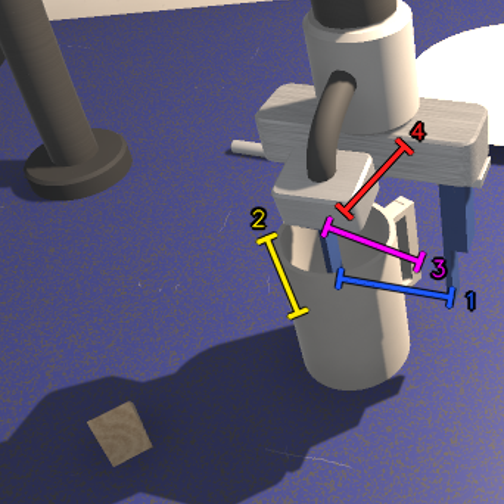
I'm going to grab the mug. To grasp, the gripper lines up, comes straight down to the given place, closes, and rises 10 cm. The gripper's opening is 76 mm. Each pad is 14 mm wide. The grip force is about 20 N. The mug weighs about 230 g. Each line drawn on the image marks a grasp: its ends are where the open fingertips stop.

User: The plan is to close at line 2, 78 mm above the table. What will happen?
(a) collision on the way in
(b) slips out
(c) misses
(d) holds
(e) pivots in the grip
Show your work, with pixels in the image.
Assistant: Open fingertips: (266, 238) and (298, 313)
Way in: clear.
The fingers overlap it by 27 mm from their tips.
They meet a corner or a slope.
That's too steep for friction to hold.
Answer: b
